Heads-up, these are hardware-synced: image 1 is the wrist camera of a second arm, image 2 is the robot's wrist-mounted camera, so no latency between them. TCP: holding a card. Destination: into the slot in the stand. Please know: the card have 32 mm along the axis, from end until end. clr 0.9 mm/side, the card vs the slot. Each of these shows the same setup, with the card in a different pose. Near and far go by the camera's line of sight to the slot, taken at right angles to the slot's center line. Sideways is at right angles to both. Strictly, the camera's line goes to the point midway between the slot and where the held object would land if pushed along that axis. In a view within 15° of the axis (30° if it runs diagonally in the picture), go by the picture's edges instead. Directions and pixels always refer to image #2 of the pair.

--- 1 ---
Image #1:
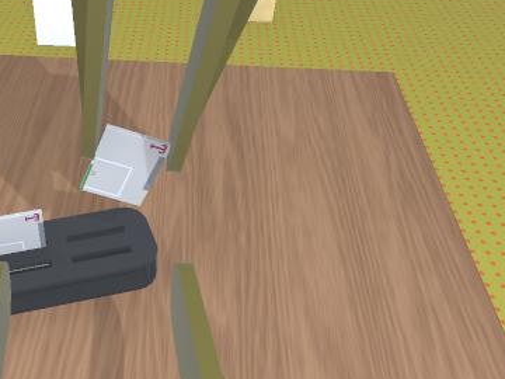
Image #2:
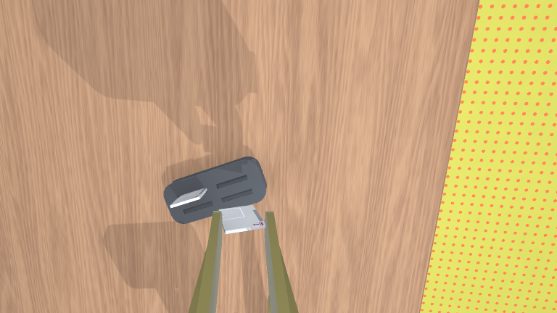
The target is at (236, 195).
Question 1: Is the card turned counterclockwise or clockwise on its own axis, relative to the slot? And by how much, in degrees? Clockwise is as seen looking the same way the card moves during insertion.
Clockwise, 17°
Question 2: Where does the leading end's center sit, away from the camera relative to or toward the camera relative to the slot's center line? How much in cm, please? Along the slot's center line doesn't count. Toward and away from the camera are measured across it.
Toward, 0.3 cm
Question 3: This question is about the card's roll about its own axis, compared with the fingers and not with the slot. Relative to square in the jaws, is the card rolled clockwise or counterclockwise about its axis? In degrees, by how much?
Counterclockwise, 3°
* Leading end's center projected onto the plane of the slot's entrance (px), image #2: (241, 194)
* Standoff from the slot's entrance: 3.1 cm

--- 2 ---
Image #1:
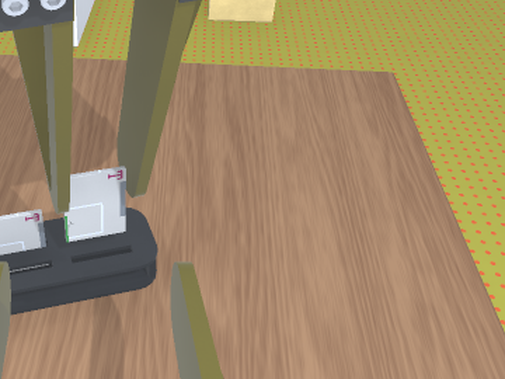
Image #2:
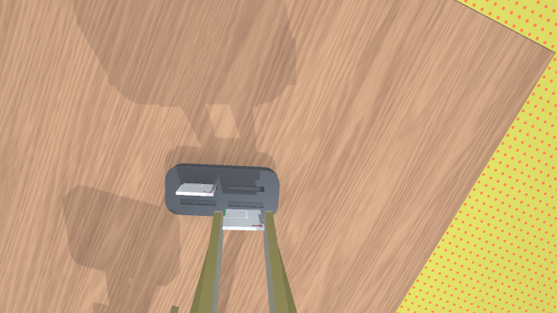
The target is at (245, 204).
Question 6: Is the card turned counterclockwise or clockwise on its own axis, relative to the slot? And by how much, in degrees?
Counterclockwise, 1°
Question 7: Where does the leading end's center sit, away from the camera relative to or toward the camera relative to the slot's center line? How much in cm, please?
0.0 cm
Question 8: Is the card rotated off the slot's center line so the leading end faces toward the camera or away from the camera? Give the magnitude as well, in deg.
Away, 2°
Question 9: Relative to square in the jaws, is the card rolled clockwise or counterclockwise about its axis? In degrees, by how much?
Clockwise, 2°
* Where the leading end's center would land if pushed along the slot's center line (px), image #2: (242, 205)
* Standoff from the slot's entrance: 1.2 cm

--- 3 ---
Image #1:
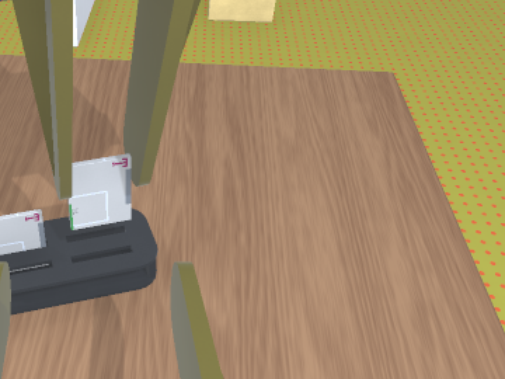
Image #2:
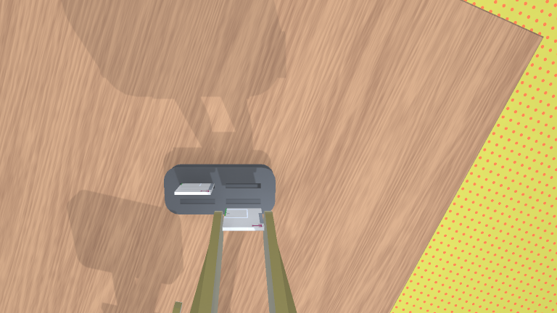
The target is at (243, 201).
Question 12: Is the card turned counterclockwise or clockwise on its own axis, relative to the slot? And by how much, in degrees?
0°
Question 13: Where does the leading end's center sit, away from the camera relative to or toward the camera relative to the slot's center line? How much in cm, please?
0.0 cm
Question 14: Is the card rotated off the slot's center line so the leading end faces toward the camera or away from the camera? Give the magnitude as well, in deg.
0°
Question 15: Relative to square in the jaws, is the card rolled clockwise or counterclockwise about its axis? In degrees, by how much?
0°
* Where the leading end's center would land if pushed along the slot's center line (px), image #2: (243, 201)
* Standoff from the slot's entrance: 1.8 cm

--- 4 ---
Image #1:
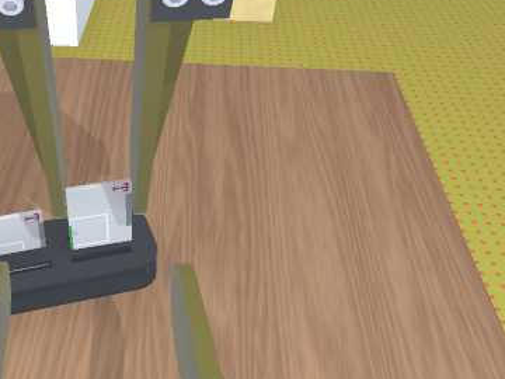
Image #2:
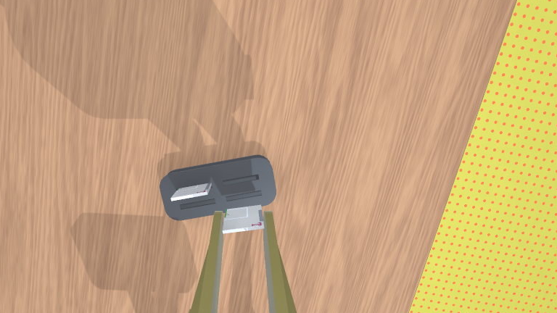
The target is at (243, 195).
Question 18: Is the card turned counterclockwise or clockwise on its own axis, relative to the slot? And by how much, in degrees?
Clockwise, 3°
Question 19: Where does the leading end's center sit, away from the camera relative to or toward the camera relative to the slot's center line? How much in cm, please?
Away, 0.5 cm
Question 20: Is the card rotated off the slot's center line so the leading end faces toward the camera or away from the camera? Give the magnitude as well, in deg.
Toward, 3°
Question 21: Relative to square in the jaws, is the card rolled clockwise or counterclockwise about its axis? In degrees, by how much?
Counterclockwise, 8°
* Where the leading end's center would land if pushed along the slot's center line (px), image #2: (243, 202)
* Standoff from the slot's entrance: 1.2 cm

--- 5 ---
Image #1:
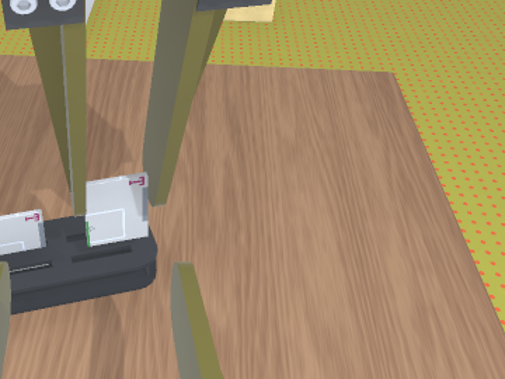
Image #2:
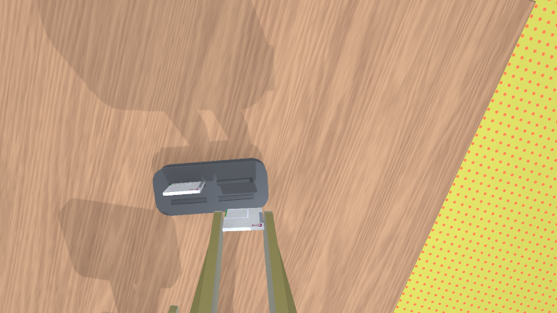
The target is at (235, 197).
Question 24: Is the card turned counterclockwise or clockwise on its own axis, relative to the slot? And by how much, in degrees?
Clockwise, 2°
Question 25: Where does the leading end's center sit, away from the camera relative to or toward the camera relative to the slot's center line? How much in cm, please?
Away, 0.4 cm
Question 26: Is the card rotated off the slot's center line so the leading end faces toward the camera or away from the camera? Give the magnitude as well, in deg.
0°
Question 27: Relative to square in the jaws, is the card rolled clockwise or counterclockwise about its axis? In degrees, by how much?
Counterclockwise, 3°
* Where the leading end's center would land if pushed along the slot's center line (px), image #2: (244, 203)
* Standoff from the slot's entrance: 1.2 cm

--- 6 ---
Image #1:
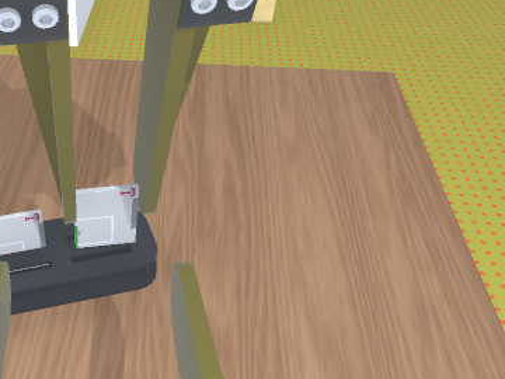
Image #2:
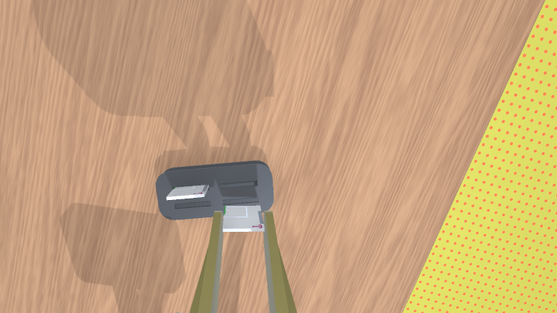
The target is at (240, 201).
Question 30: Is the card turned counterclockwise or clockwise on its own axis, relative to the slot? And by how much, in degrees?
Clockwise, 5°
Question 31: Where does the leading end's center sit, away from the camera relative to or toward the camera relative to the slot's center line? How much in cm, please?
Away, 0.2 cm
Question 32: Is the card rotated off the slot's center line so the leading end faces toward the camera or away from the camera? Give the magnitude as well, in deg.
Toward, 5°
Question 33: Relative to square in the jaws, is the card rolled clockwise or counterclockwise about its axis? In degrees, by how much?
0°
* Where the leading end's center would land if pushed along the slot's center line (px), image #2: (242, 203)
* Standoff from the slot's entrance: 0.8 cm
